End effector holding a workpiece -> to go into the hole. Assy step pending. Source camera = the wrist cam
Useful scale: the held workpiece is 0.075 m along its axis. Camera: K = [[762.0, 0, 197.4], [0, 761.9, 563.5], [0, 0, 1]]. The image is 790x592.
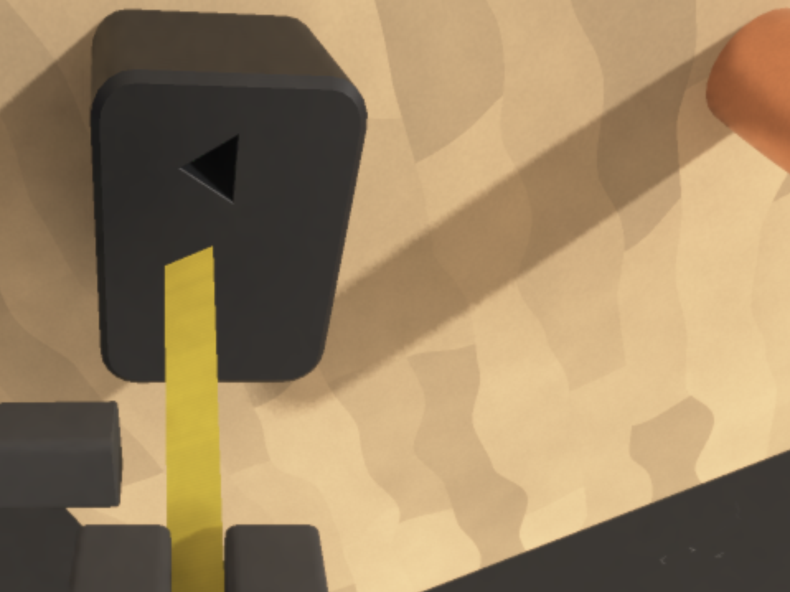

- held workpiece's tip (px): [195, 264]
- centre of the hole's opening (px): [217, 169]
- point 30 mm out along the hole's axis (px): [242, 253]
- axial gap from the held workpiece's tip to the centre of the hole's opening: 17 mm
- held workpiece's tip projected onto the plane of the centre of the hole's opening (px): [186, 216]
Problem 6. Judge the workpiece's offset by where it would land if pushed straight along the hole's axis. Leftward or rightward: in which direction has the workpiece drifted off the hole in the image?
Leftward
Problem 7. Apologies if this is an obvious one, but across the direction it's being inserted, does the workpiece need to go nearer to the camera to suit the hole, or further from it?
nearer
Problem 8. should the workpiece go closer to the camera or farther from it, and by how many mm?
closer to the camera, 6 mm
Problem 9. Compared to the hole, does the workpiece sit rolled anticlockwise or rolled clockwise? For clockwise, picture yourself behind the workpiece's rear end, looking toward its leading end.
anticlockwise
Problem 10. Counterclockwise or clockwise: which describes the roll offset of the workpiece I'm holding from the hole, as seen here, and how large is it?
Counterclockwise, 3°.
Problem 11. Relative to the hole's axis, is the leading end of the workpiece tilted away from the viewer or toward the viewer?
toward
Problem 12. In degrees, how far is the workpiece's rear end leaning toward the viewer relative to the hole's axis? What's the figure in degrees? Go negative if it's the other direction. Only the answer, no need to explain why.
-22
